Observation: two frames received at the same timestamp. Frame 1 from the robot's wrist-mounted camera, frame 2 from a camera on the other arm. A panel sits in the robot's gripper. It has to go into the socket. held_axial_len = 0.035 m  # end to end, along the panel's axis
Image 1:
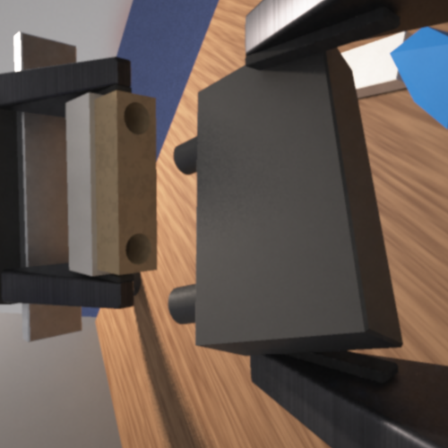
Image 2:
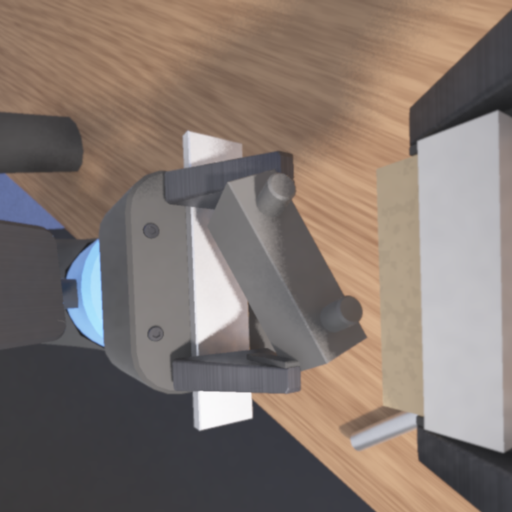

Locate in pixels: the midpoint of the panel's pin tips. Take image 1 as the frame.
[180, 228]

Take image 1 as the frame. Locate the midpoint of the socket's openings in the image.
[138, 184]

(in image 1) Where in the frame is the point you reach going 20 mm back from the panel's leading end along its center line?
[267, 199]

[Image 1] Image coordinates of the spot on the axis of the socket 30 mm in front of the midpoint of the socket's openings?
[228, 177]

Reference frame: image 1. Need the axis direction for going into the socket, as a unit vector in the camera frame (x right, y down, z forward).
[-0.62, -0.04, 0.78]

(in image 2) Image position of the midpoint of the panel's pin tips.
[317, 247]

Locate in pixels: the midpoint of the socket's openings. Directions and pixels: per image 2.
[400, 288]

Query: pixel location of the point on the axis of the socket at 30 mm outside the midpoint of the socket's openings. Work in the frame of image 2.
[308, 291]

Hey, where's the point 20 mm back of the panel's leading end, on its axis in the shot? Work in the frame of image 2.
[285, 275]

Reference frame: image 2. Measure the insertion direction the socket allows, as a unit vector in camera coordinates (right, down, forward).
[0.64, 0.01, -0.77]

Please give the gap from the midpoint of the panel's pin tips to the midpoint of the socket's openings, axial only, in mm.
20.5 mm

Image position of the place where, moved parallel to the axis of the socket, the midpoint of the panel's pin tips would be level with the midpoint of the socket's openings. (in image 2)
[384, 235]

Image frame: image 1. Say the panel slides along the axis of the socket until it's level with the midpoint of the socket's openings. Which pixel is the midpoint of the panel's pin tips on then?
[124, 224]

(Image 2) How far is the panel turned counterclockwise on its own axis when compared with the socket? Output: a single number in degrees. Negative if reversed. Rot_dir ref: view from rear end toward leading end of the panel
-20

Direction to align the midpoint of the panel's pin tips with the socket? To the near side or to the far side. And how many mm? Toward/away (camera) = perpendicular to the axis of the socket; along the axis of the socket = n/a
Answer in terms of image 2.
far side, 3.3 mm

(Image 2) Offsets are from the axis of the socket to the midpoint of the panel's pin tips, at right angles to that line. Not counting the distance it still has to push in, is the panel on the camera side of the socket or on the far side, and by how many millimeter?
On the camera side, 3.3 mm.

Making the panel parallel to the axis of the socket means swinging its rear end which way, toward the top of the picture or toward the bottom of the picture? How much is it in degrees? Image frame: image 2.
up, 17 degrees

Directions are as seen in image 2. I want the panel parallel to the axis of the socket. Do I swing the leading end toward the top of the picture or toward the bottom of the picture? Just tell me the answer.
down

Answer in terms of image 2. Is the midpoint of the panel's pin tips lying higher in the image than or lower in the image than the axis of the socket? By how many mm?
higher, 10.2 mm

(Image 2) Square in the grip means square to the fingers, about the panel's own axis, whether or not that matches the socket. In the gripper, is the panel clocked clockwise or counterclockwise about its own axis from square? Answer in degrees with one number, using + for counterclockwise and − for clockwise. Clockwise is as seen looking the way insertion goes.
-23

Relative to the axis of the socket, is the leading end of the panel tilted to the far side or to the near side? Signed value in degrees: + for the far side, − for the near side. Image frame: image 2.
-10

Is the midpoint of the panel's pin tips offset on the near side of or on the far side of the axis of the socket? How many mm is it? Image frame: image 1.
near side, 4.1 mm

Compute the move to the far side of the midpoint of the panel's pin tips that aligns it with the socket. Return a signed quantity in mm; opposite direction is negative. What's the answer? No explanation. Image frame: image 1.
4.1
